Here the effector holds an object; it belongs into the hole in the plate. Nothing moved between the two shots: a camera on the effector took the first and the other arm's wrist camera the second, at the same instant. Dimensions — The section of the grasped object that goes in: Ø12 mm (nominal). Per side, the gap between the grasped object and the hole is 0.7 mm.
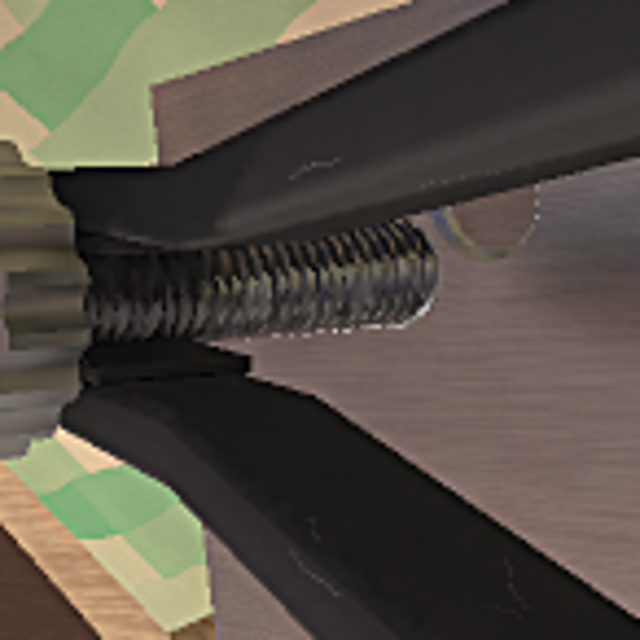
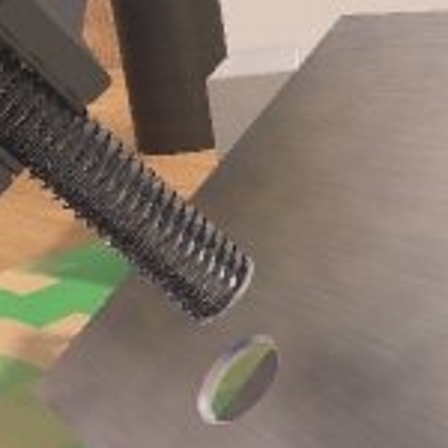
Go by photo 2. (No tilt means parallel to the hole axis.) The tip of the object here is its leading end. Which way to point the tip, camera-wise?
Away from the camera.
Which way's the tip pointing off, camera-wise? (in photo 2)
Toward the camera.
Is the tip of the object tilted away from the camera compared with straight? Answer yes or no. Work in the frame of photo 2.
no
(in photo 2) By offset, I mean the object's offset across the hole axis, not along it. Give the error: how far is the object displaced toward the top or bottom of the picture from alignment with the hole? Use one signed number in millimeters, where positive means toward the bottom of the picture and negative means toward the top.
-8.0 mm
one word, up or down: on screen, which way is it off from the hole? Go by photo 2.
up
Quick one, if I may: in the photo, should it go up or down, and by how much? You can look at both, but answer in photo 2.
Down, 8.0 mm
